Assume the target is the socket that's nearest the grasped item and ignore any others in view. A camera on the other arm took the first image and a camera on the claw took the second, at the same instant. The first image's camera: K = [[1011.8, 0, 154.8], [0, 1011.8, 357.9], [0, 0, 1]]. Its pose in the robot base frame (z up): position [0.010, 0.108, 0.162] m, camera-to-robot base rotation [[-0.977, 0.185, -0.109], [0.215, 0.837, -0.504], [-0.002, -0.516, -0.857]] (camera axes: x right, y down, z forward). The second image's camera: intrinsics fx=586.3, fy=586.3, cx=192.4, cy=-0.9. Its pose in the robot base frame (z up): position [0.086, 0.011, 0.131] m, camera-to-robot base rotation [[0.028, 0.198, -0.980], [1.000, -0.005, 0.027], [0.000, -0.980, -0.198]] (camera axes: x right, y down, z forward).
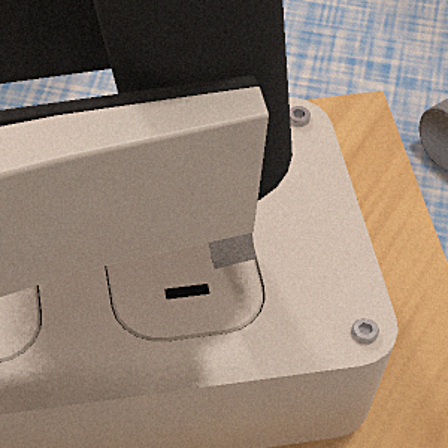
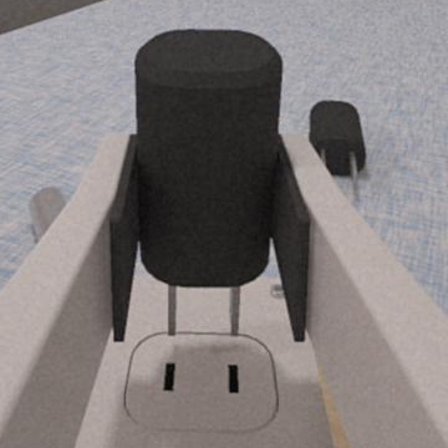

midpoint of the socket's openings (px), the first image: [180, 258]
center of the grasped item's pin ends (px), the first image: [224, 228]
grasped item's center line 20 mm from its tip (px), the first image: [210, 141]
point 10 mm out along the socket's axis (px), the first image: [181, 218]
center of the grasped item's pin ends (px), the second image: [202, 324]
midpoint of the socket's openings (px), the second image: [201, 377]
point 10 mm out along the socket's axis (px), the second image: [201, 333]
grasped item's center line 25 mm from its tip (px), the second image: [205, 228]
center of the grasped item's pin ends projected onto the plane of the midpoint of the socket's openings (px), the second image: [202, 351]
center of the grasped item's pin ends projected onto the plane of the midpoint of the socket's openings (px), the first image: [222, 254]
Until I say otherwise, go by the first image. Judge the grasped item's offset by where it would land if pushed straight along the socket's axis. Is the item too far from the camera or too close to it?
Too far from the camera, by 1.3 mm.
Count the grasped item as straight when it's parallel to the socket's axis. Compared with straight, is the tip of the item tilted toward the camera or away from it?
The tip is tilted 3° away from the camera.
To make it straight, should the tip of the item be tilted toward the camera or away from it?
The tip should be tilted 3° toward the camera.
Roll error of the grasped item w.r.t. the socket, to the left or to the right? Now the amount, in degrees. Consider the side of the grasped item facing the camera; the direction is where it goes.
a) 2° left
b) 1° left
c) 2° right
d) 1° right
c
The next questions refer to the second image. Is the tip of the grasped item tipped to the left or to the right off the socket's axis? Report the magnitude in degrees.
1° left
